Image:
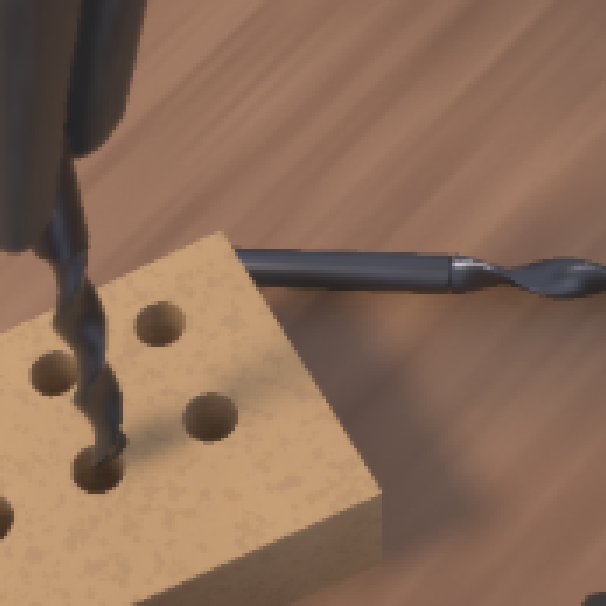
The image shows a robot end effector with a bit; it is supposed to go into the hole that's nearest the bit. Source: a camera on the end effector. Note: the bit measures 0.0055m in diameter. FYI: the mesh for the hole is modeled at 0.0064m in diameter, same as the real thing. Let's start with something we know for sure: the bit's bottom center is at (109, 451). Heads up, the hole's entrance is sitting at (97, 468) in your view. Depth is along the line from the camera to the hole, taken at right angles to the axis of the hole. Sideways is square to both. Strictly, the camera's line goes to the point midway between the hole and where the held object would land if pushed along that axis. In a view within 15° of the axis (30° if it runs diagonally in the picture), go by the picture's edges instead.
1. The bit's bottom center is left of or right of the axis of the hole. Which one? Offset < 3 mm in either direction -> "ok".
ok
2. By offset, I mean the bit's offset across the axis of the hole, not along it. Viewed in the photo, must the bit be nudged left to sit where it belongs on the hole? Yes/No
Yes
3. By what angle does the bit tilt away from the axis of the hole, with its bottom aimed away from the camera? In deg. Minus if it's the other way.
-5
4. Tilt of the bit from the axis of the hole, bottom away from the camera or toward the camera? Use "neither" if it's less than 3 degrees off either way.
toward
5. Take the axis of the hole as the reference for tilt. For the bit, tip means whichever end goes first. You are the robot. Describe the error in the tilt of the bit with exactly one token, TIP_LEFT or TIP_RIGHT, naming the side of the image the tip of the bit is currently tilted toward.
TIP_LEFT
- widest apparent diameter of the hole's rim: 55 px
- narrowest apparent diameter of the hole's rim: 49 px
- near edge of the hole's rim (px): (109, 491)
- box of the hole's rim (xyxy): [71, 443, 125, 494]
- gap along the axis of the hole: 1.9 mm
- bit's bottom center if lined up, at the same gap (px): (94, 462)
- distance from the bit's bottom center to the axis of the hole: 2.1 mm
